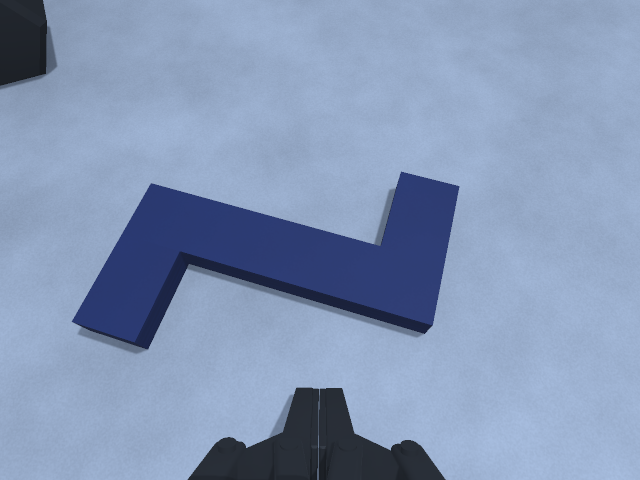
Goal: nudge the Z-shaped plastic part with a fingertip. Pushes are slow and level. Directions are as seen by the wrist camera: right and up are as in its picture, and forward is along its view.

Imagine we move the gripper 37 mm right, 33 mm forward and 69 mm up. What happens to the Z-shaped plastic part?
It slides, and turns counterclockwise by about 35° (seen from above).
